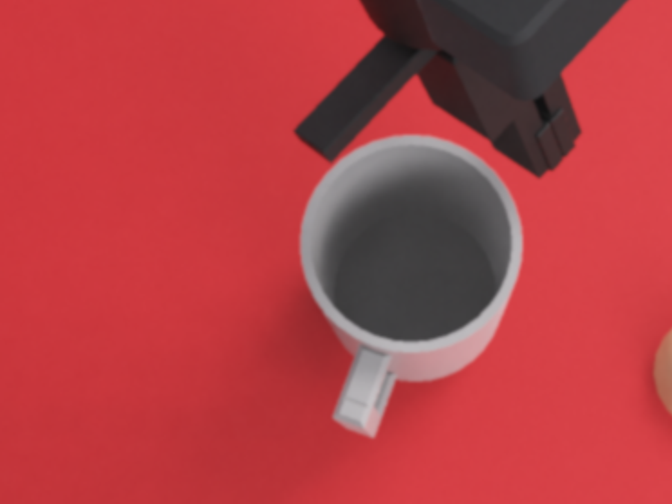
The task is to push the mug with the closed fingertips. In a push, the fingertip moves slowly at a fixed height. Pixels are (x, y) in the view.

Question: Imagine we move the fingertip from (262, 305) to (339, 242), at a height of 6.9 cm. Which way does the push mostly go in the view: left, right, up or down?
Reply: right

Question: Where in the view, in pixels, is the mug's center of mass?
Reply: (408, 288)

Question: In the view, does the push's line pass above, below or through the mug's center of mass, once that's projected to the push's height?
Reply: Above it

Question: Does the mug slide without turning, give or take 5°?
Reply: No.
